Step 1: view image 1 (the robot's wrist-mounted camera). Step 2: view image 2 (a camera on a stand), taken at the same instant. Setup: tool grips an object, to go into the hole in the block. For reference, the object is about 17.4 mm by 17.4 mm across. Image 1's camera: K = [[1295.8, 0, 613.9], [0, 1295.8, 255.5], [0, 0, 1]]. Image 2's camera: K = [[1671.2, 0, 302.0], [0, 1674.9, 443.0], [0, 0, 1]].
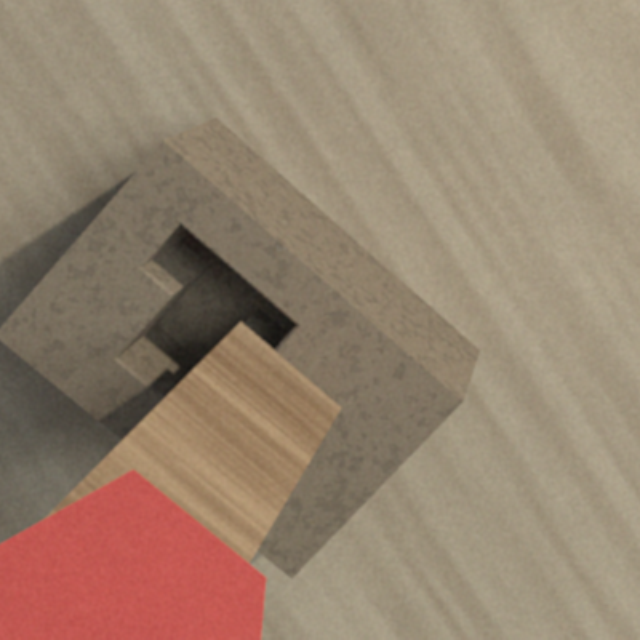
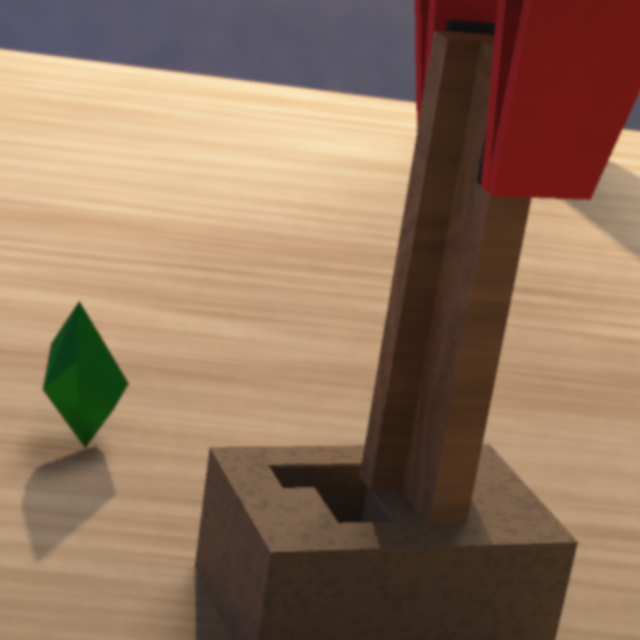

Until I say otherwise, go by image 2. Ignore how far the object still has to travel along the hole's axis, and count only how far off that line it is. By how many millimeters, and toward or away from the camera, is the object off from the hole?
2.4 mm away from the camera.
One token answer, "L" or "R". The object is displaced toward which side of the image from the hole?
R
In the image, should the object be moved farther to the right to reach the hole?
No
